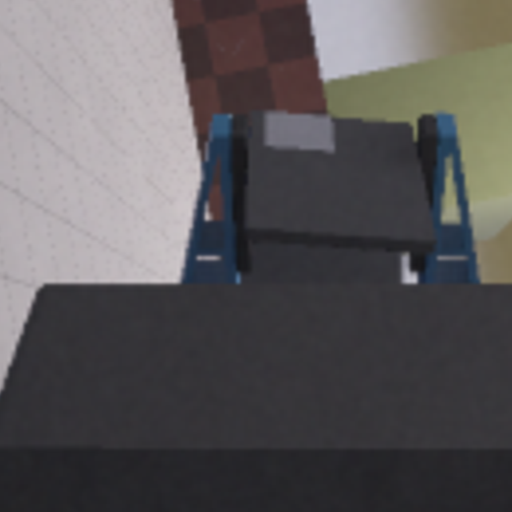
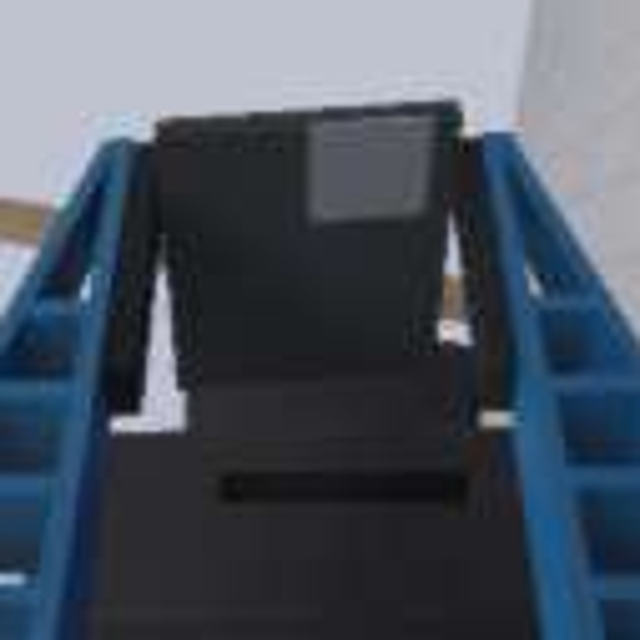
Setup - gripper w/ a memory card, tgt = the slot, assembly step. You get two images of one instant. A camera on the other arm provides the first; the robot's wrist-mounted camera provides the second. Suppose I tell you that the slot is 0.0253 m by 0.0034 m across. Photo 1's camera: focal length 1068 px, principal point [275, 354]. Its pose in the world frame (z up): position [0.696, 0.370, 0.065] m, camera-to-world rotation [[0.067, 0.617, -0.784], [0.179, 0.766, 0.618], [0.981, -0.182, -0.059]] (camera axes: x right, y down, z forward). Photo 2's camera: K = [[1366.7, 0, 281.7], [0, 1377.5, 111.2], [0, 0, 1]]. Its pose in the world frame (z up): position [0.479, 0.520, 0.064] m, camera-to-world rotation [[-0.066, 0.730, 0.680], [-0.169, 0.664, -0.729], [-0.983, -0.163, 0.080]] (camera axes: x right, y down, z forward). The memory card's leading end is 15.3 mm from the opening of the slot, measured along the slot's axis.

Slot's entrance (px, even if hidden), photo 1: [309, 331]
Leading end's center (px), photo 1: [340, 241]
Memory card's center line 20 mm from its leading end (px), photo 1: [333, 162]
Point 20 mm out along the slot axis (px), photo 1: [308, 242]
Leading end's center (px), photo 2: [304, 372]
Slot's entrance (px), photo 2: [346, 487]
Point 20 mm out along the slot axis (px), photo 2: [349, 369]
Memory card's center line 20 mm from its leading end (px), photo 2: [307, 223]
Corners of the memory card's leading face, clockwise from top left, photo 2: [175, 374], [430, 353], [434, 371], [176, 392]
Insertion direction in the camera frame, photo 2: [0.02, 0.71, 0.70]
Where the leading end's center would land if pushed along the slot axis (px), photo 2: [306, 461]
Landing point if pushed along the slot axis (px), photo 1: [344, 310]

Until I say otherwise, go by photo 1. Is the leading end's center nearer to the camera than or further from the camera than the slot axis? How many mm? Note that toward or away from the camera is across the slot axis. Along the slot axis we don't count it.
2.8 mm nearer

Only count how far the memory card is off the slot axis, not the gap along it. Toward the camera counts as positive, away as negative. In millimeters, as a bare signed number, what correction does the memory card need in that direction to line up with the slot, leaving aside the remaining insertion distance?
-2.8

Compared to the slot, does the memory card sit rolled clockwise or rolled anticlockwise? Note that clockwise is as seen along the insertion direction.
Anticlockwise

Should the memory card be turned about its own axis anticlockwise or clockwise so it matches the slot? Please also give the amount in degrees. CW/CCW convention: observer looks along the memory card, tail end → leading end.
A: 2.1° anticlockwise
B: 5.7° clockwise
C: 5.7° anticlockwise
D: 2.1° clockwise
B

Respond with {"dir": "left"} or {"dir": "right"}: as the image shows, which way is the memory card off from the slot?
{"dir": "right"}

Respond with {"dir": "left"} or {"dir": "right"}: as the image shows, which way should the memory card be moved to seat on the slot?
{"dir": "left"}

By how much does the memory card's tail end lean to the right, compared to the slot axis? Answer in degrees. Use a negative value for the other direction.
-0.9

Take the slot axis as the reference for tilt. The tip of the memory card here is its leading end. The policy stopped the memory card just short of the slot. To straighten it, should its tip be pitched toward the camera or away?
Its tip should be pitched toward the camera.

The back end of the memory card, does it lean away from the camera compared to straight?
No

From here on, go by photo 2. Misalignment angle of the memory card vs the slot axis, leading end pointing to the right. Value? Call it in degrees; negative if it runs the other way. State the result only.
-1.0
